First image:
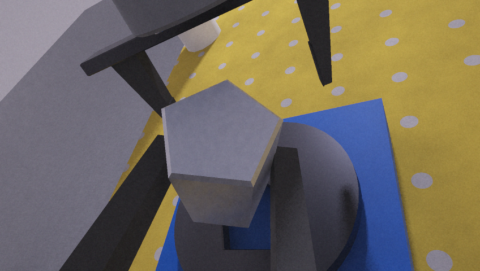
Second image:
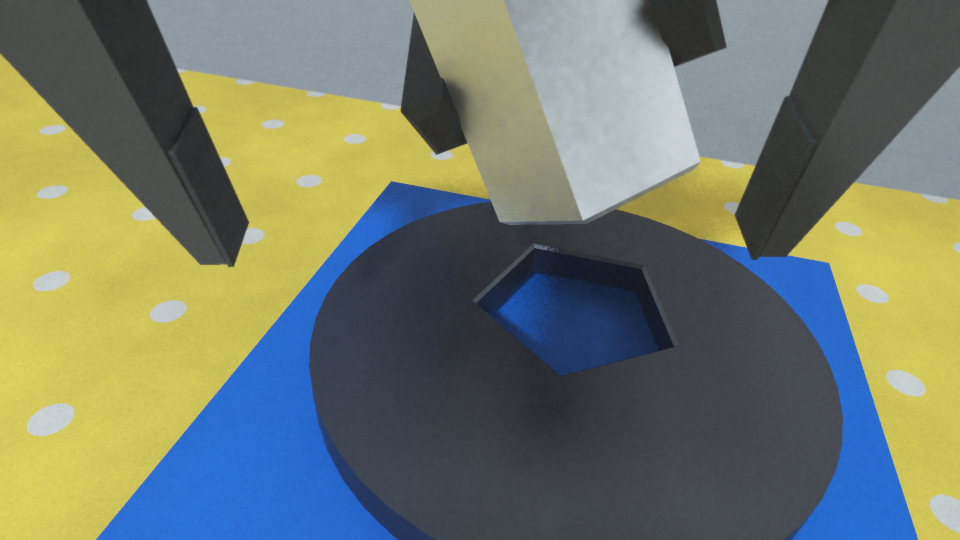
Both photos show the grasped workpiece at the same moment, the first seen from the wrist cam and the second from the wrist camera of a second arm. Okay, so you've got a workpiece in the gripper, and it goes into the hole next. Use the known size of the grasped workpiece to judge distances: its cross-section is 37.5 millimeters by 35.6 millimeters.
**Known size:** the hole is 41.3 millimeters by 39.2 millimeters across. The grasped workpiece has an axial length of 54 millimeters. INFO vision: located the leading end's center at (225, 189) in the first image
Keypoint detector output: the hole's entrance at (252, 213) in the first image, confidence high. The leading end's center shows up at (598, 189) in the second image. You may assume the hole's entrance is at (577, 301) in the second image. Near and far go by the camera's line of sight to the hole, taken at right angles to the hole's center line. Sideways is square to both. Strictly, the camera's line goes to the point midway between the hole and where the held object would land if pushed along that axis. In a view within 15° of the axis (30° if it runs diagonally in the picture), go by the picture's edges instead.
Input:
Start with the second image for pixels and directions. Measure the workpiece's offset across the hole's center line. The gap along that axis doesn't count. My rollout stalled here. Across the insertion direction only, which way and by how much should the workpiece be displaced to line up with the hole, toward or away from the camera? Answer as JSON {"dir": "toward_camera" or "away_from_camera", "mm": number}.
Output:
{"dir": "toward_camera", "mm": 1.2}
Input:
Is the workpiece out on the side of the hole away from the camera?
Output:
Yes
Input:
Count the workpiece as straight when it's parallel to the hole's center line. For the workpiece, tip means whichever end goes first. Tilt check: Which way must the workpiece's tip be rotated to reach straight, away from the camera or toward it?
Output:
The tip must be rotated 11.6° away from the camera.
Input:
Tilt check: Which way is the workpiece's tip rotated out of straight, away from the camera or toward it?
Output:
The tip is rotated 11.6° toward the camera.
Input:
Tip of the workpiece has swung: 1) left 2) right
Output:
2
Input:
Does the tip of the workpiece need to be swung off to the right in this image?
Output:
No.
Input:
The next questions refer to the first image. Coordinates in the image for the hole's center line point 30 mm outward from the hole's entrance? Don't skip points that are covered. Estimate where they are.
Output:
(222, 183)
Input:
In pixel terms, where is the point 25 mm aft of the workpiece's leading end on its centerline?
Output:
(223, 167)
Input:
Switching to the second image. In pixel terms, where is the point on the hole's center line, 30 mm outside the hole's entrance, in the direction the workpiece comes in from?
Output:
(601, 177)
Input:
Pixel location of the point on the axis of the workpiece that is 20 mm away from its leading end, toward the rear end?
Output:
(563, 87)
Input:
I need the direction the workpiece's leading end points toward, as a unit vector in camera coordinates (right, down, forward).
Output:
[0.38, 0.87, 0.31]
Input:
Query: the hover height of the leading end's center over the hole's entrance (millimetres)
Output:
26.9
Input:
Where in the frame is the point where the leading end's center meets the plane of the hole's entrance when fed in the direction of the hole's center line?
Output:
(577, 298)
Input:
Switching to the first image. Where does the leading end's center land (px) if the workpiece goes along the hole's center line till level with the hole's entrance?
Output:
(251, 215)
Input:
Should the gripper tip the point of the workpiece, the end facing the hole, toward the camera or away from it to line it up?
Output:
Toward the camera
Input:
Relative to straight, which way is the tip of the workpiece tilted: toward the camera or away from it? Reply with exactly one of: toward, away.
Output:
away
